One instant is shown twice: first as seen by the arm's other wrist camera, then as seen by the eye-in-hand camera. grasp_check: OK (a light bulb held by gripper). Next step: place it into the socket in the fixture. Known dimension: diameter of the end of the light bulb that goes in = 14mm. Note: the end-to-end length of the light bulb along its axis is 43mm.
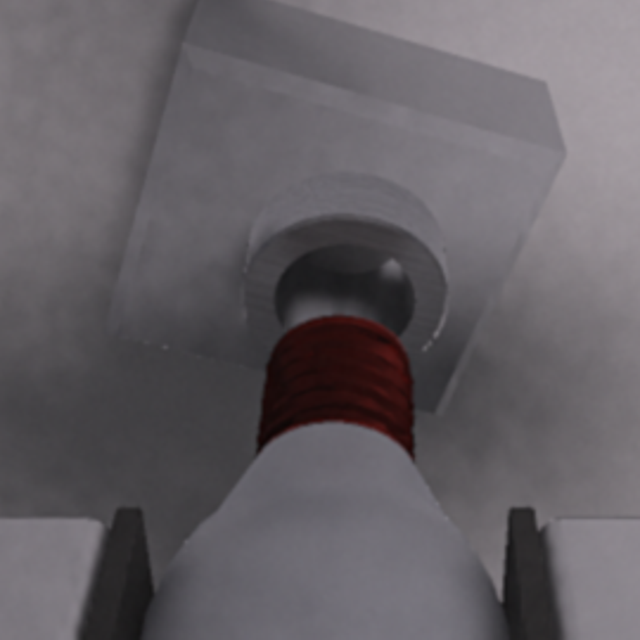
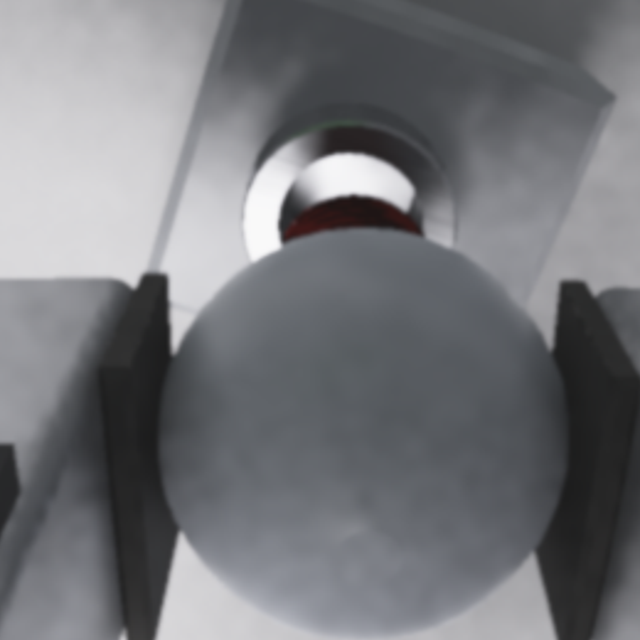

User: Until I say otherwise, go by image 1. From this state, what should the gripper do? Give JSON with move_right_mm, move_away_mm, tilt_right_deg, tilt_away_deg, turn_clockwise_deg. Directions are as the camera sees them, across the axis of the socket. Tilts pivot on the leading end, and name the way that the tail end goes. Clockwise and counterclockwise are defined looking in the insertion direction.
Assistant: {"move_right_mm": 0.2, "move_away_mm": 0.0, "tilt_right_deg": 0, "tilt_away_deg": 0, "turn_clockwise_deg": 0}
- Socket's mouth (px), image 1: [344, 302]
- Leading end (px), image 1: [339, 367]
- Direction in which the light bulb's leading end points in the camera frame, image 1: [0.00, -0.46, 0.89]
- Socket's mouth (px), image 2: [349, 226]
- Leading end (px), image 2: [354, 262]
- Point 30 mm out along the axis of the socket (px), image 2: [357, 365]
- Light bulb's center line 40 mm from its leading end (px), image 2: [367, 526]
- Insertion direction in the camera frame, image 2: [0.09, -0.51, 0.85]
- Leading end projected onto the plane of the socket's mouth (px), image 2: [352, 226]
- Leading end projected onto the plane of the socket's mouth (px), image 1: [342, 301]
